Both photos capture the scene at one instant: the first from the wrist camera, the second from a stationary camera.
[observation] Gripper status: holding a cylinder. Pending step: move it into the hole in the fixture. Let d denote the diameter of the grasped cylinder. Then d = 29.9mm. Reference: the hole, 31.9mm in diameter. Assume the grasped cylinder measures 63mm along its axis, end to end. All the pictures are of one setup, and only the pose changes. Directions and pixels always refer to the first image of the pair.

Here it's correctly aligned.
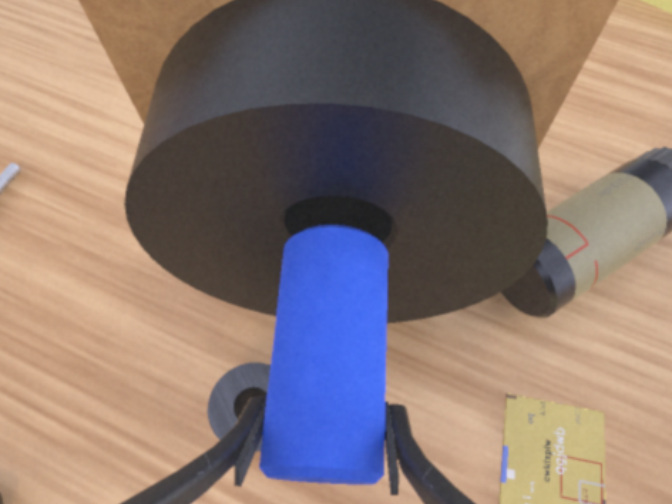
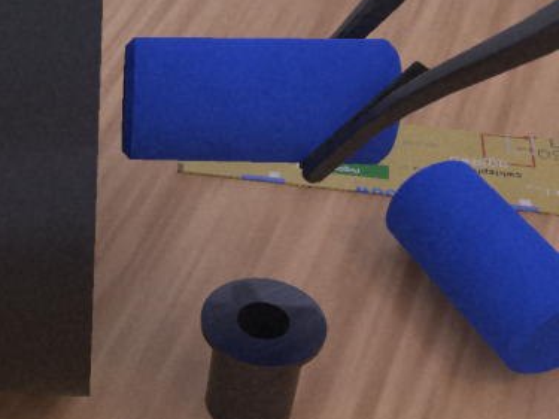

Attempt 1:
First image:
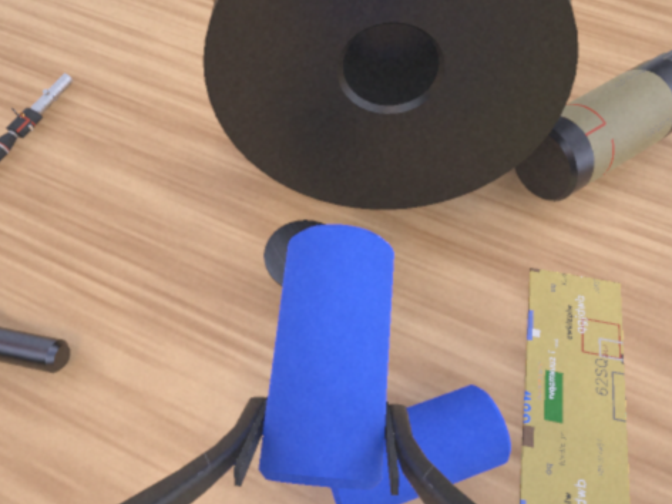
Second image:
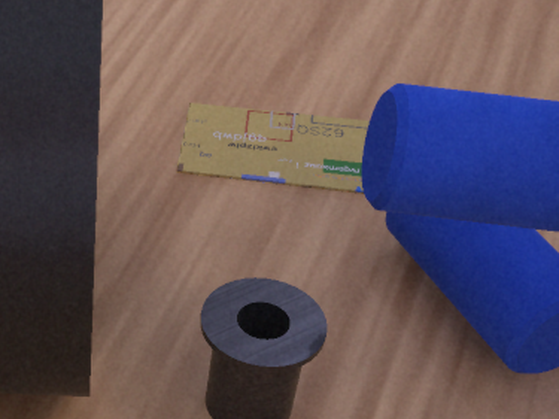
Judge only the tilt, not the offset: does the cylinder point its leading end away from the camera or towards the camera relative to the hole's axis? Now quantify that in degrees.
6° towards

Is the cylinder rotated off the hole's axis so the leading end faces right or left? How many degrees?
2° right
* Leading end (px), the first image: [341, 246]
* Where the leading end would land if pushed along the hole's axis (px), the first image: [351, 79]

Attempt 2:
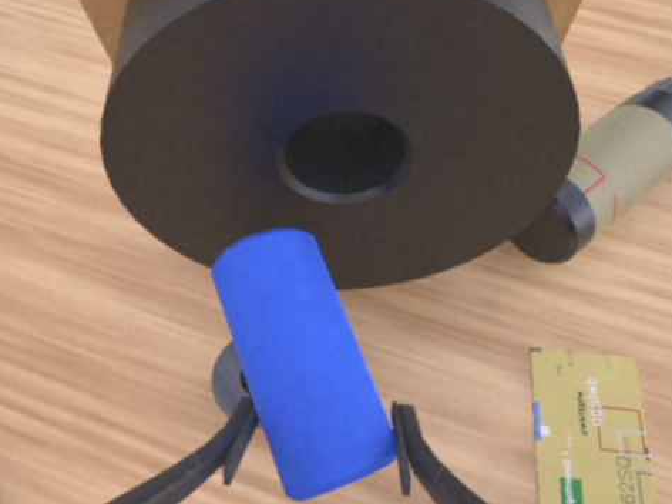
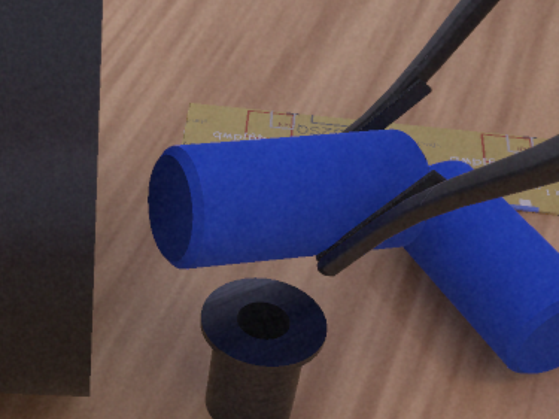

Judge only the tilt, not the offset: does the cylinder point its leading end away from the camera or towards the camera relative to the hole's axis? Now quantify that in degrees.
7° towards

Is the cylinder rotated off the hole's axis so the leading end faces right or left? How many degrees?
20° left
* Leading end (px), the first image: [262, 253]
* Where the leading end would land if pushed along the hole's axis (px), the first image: [263, 200]

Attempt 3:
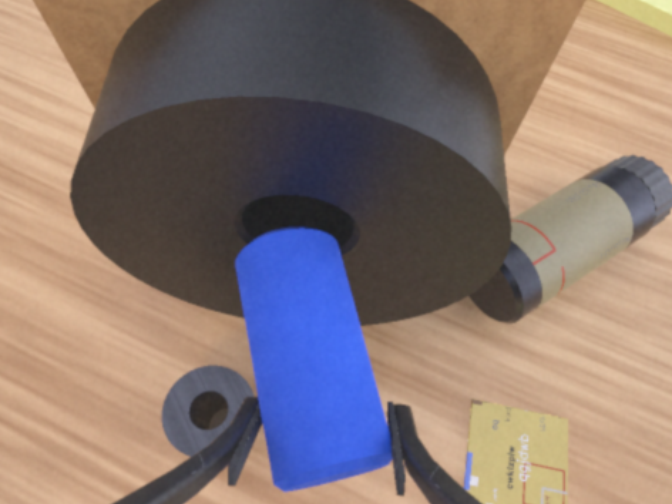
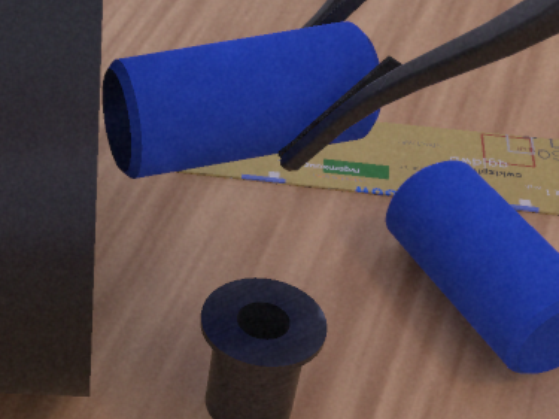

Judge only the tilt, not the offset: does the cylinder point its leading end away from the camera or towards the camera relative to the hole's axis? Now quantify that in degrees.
3° away

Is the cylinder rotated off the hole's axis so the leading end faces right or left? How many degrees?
16° left
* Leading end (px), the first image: [286, 252]
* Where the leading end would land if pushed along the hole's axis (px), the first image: [288, 239]

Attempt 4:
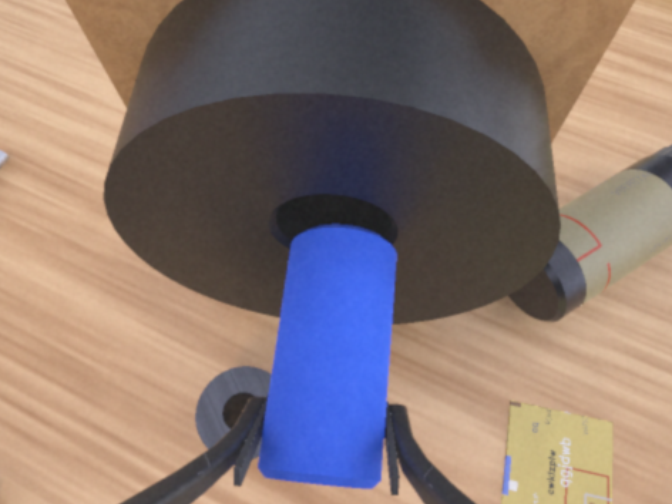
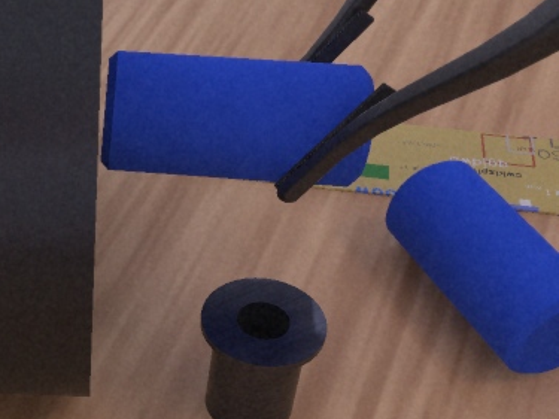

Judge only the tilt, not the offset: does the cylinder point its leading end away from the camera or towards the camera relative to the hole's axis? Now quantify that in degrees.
2° towards

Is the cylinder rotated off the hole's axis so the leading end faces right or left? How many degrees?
2° right
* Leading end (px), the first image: [344, 246]
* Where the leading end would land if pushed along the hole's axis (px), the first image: [344, 242]

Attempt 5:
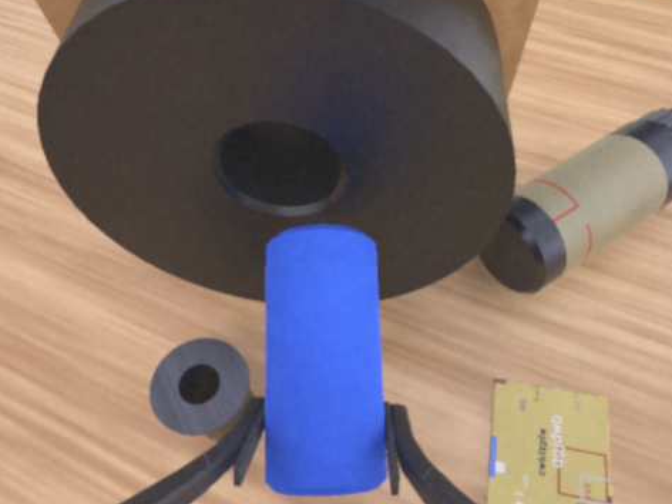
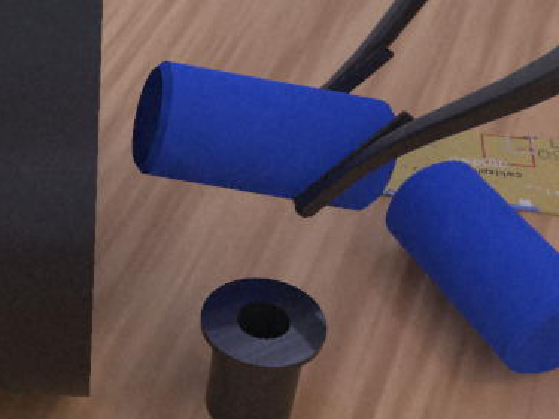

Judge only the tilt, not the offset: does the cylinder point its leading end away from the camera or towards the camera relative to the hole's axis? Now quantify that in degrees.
13° towards

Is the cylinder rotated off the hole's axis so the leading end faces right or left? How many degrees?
7° left
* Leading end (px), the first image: [321, 242]
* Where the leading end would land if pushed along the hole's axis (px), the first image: [324, 206]
